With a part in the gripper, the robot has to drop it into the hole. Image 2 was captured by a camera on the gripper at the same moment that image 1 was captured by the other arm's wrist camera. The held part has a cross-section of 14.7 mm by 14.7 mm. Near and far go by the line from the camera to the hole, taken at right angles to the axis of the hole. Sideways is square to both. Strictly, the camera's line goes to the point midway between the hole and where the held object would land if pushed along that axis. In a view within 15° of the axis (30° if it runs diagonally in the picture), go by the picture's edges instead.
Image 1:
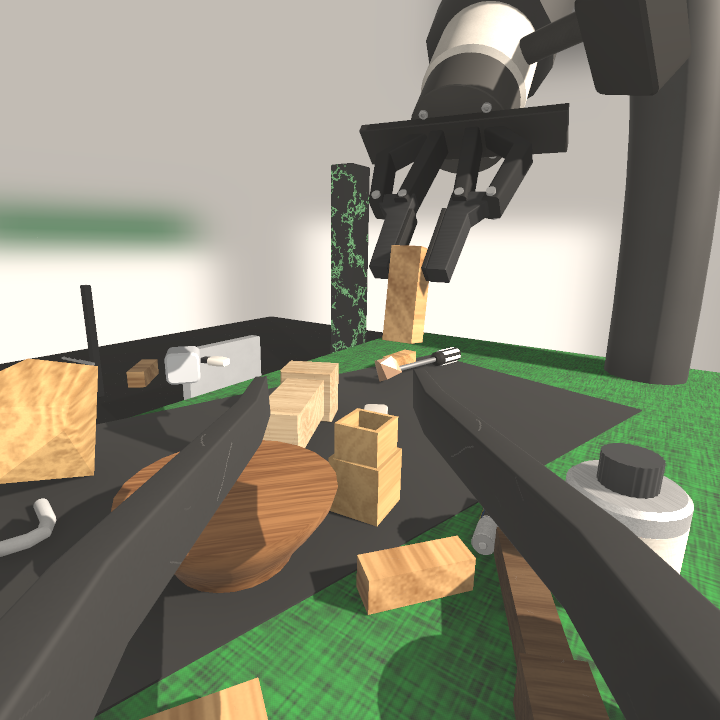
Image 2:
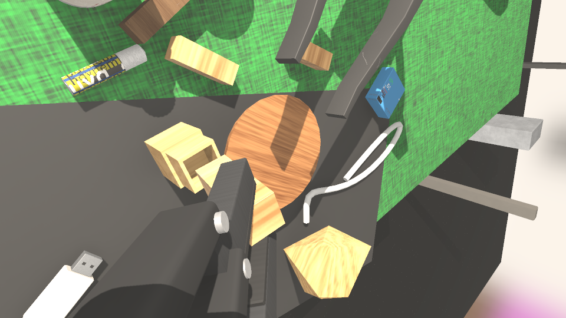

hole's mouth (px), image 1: [367, 419]
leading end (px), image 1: [402, 341]
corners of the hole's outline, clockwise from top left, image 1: [340, 422], [359, 410], [392, 417], [375, 430]
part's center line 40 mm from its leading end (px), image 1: [411, 256]
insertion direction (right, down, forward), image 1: [-0.02, 0.97, 0.24]
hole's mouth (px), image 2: [204, 166]
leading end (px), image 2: [216, 175]
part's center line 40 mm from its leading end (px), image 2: [257, 214]
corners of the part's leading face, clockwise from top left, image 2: [194, 170], [224, 154], [235, 180], [208, 196]
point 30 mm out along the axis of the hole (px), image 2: [231, 181]
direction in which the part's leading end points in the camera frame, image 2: [-0.53, -0.31, 0.79]
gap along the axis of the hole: 39.9 mm
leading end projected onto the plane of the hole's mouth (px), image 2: [180, 155]
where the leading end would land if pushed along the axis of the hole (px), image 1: [399, 419]
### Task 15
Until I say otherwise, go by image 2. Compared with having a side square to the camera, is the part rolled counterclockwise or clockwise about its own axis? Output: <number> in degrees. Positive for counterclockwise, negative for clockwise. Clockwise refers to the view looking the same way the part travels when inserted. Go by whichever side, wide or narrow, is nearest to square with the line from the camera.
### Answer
-18
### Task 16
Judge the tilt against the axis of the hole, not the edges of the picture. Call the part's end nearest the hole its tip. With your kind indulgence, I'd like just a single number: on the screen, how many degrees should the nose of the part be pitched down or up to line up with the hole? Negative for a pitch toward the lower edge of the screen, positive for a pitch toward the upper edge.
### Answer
-7°
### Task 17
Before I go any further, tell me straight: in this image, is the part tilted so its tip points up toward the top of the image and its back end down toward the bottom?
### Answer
Yes
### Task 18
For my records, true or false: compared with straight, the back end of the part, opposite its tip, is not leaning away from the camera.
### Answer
True
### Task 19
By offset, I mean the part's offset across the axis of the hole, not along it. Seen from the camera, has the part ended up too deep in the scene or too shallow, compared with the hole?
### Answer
Too shallow
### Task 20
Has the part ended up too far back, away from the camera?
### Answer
No
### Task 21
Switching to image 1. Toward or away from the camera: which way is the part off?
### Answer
Away from the camera
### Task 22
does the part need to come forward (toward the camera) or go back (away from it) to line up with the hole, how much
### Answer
forward, 2.5 mm
